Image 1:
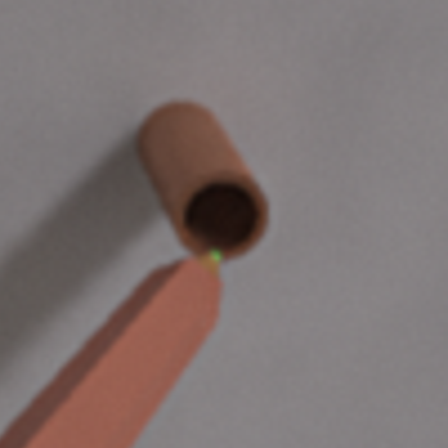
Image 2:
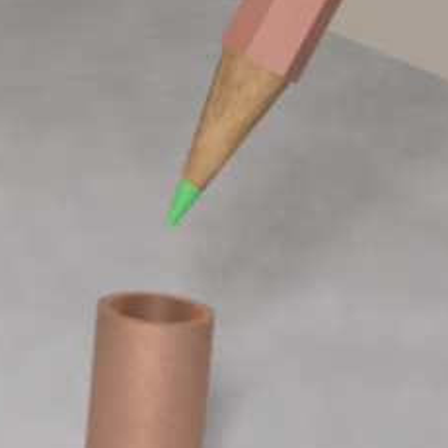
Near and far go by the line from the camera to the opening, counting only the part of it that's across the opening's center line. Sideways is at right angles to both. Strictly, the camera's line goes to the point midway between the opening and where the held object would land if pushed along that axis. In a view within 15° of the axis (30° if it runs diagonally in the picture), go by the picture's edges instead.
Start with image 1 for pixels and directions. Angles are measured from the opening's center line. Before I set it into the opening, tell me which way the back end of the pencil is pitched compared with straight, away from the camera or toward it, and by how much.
Toward the camera by 20°

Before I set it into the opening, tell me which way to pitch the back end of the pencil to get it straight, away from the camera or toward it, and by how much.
Away from the camera by 20°

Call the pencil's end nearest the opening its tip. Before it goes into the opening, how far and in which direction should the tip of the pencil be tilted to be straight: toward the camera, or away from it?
20° toward the camera

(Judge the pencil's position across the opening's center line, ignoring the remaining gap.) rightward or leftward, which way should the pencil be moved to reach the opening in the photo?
rightward

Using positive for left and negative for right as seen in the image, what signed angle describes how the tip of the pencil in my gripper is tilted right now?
-15°

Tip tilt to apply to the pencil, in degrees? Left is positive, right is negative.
+15°

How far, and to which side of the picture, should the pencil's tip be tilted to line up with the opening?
15° to the left
